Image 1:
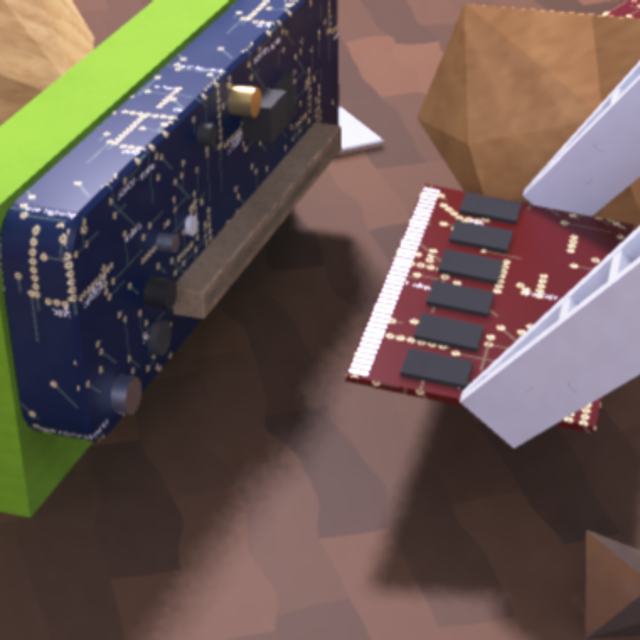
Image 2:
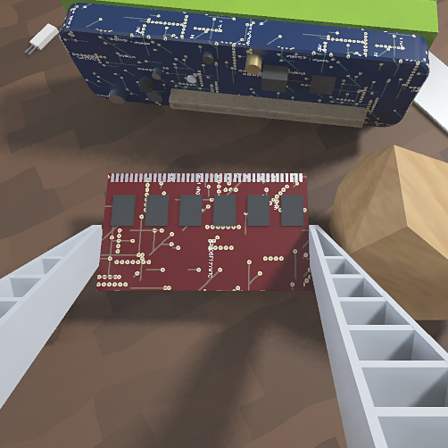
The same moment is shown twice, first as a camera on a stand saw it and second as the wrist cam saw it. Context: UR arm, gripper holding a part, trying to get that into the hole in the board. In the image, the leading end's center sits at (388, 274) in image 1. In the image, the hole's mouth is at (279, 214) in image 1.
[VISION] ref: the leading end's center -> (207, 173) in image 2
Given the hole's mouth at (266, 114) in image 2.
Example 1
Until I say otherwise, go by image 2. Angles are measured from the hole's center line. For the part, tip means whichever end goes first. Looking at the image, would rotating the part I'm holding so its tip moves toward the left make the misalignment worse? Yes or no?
Yes

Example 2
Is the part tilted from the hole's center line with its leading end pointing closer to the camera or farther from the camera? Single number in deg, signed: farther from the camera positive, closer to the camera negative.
-6.4

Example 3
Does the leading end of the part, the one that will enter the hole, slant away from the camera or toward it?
toward

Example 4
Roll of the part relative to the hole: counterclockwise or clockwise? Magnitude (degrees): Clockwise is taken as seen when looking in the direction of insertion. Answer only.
0.4 degrees counterclockwise
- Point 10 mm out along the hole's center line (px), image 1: (320, 220)
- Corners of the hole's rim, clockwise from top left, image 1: (338, 137), (338, 147), (209, 304), (209, 294)
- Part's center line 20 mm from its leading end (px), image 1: (480, 292)
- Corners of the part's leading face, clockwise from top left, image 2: (113, 172), (302, 172), (301, 173), (114, 173)
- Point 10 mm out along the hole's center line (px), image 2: (263, 133)
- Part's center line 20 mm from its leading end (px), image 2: (206, 219)
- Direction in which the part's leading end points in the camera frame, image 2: [0.00, -0.96, 0.27]
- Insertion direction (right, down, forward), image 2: [0.11, -0.92, 0.38]
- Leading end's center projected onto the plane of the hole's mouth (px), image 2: (219, 108)
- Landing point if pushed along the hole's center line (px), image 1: (244, 253)
